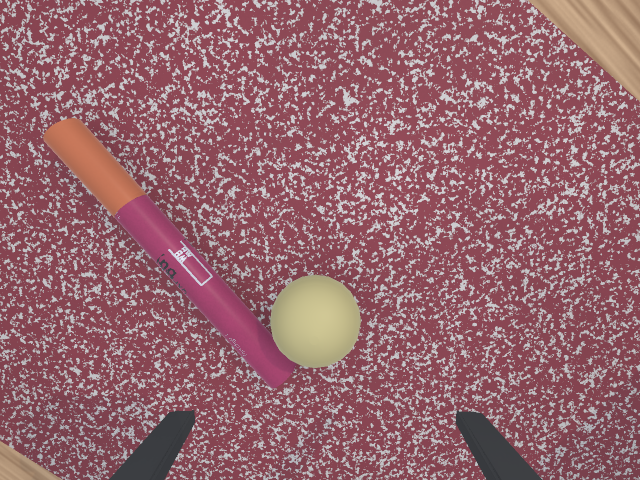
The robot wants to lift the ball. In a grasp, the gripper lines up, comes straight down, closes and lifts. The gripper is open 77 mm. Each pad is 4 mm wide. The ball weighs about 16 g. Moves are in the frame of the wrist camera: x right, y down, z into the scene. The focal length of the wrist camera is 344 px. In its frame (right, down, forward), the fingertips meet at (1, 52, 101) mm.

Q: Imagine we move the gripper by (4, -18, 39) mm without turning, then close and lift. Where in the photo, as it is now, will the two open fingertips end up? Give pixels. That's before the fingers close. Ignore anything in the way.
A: (239, 323) and (427, 323)

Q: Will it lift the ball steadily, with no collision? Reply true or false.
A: true
